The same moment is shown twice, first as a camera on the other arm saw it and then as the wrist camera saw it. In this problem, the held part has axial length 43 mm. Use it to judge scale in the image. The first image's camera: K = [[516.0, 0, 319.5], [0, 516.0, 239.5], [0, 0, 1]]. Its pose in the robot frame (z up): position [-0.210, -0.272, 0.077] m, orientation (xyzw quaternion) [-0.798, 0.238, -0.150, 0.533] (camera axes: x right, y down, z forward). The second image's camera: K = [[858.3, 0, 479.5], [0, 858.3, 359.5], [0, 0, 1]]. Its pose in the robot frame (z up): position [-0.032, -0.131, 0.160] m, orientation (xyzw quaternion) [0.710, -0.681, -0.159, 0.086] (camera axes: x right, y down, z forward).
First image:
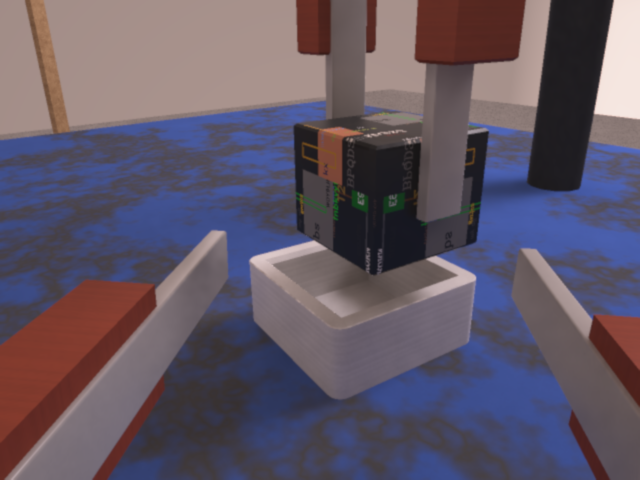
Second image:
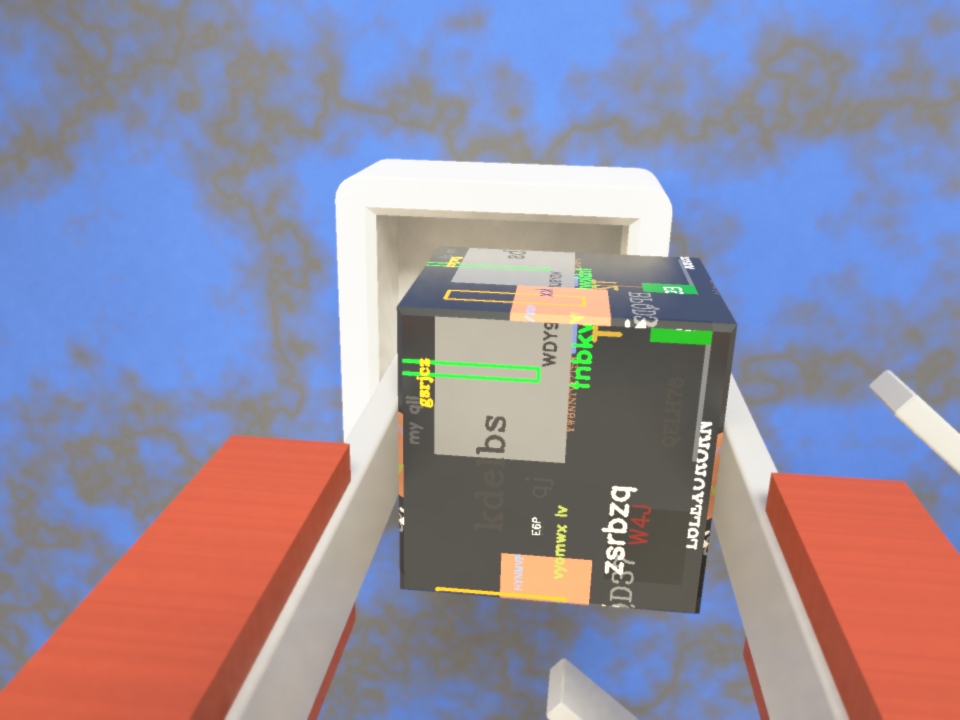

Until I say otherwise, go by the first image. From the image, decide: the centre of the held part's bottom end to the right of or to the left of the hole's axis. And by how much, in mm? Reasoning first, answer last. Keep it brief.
Leading end at [383, 237], hole at [358, 267]
Gap along the axis ≈ 17.9 mm
Pushed straight in, it lands at [382, 279]
Its miss has a component of 24.2 px right
Scale that way ≈ 2.47 px/mm
Offset = 24.2 / 2.47 = 9.8 mm
=> right, 9.8 mm
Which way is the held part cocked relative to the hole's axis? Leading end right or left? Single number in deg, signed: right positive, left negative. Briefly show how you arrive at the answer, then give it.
Leading end at [383, 237]
30 mm back along its center line: [386, 160]
If it were straight, that would be at [386, 160]
The difference has a component of 0.0 px left
At about 2.8 px/mm, that's 0.0 / 2.8 = 0.0 mm
Its rear end leans asin(0.0 / 30) = 0° that way
=> 0
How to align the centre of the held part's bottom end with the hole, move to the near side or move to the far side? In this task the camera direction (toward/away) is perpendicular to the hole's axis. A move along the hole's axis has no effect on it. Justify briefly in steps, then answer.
The first image: leading end at [383, 237], hole at [358, 267]
The second image: leading end at [560, 371], hole at [496, 343]
Let g be the gap along the axis, d the offset away from the first image's camera, and s the offset to the right in the first image
s ≈ 9.8 mm
In the first image it looks 11.4 mm out along the axis: 0.9 g + 0.44 d - 0.01 s = 11.4
In the second image it looks 13.7 mm across the axis (right is positive): -0.9 d + 0.43 s = 13.7
Solving: g = 17.9 mm, d = -10.5 mm
=> far side
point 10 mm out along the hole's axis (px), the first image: [358, 245]
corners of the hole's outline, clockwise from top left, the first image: [271, 260], [369, 233], [451, 274], [342, 313]
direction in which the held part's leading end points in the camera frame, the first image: [0.01, 0.92, 0.39]
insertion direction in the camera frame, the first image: [0.01, 0.92, 0.39]
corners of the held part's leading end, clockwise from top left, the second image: [445, 250], [692, 261], [668, 484], [443, 468]
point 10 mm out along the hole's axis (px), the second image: [492, 358]
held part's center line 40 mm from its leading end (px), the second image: [555, 462]
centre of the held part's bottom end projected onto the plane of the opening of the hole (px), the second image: [562, 342]
